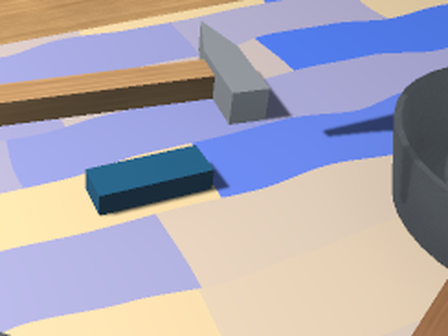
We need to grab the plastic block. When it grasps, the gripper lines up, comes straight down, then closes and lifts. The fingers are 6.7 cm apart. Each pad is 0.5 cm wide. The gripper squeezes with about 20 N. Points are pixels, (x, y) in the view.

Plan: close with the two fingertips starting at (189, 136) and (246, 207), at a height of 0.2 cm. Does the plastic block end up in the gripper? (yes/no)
no
